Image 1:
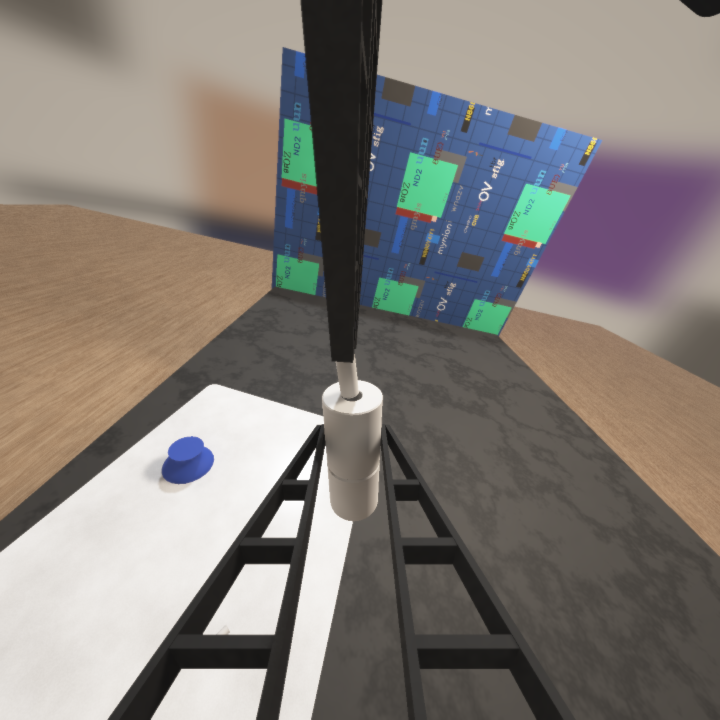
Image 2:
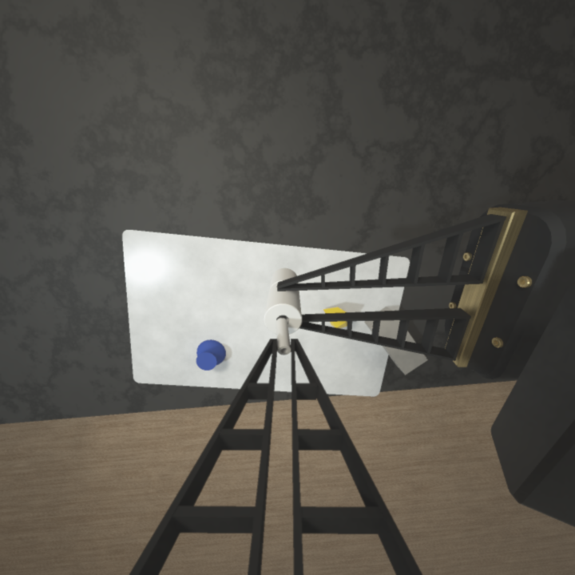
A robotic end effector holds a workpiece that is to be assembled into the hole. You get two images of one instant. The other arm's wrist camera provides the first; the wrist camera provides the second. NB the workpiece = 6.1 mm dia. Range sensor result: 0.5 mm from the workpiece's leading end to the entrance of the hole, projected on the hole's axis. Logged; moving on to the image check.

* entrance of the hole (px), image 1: (352, 395)
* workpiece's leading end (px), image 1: (349, 392)
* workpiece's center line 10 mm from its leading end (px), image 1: (346, 367)
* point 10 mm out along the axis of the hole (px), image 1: (352, 368)
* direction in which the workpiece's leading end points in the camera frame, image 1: [0.09, 0.85, 0.53]
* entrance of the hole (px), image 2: (282, 320)
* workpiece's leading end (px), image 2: (281, 322)
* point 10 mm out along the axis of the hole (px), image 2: (282, 332)
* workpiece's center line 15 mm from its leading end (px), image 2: (283, 343)
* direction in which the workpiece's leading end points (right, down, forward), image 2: [-0.09, -0.50, 0.86]
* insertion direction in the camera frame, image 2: [0.01, -0.44, 0.90]
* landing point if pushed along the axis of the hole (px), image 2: (281, 322)
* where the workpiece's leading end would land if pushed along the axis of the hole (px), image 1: (349, 393)

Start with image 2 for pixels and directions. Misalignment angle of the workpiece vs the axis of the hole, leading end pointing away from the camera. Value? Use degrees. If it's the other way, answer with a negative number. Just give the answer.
-4

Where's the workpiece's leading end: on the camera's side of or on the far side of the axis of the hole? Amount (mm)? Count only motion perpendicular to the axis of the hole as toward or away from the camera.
far side, 1.0 mm

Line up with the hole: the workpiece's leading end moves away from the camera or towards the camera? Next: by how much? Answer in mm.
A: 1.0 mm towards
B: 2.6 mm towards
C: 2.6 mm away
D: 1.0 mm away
A

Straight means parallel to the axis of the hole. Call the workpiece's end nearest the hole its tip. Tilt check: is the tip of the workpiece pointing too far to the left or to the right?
left

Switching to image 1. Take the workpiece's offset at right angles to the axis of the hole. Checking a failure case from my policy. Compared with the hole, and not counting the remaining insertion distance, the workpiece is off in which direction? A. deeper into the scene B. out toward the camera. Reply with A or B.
A

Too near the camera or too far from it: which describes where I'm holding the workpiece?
Too far from it.
